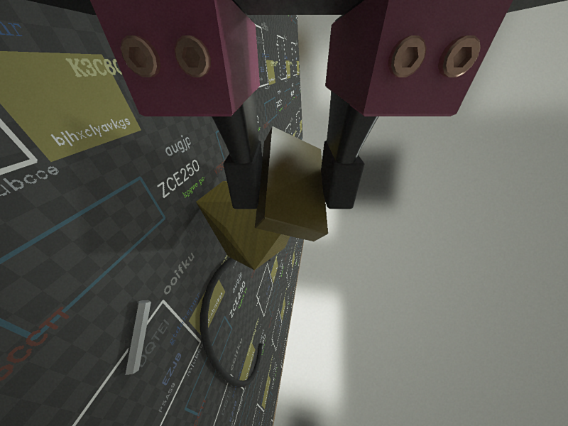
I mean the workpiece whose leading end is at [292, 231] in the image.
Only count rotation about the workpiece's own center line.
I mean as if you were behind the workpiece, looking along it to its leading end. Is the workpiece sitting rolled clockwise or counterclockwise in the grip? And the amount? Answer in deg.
counterclockwise, 28°

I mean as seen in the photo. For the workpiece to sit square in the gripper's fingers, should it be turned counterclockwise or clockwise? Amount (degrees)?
counterclockwise, 28°

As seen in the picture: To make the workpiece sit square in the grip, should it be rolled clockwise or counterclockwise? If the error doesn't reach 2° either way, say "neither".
counterclockwise
